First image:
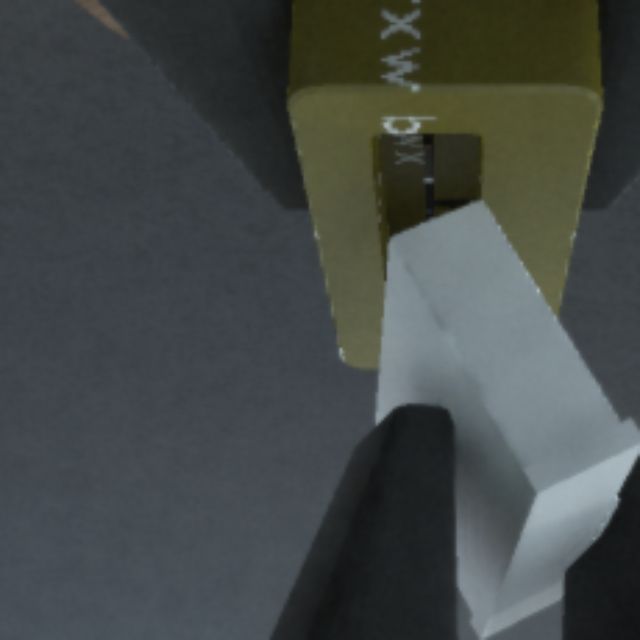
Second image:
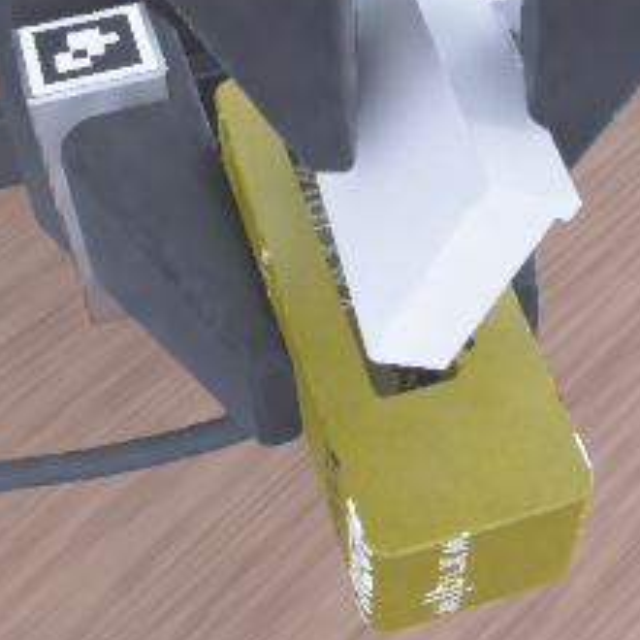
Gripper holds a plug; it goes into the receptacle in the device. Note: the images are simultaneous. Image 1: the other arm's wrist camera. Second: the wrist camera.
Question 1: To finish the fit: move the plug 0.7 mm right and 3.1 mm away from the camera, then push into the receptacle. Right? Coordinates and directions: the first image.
Not yet. That move goes the wrong way. Swing the plug's rear end 28° left and 5° away from the camera, pivoting on its leading end. Twist it 6° counterclockwise, as seen from its rear end. Move the plug 0.7 mm right and 3.1 mm towards the camera. Then guide it straight in.

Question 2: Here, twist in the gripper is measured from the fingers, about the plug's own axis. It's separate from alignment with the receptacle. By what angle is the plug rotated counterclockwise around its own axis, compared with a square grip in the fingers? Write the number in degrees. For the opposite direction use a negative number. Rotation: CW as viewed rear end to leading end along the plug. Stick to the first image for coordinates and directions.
17
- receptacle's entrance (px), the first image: (429, 240)
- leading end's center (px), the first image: (421, 328)
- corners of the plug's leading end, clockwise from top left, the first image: (387, 234), (483, 195), (446, 398), (373, 431)
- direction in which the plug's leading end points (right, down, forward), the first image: [-0.47, -0.80, 0.39]
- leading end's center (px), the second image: (362, 217)
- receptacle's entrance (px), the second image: (360, 235)
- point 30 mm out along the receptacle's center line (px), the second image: (358, 39)
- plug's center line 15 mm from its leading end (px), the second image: (428, 109)
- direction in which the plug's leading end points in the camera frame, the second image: [-0.44, 0.67, 0.60]
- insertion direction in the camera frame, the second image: [-0.02, 0.57, 0.82]
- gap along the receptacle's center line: 7.4 mm
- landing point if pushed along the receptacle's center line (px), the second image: (362, 259)
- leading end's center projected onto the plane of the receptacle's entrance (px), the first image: (421, 254)
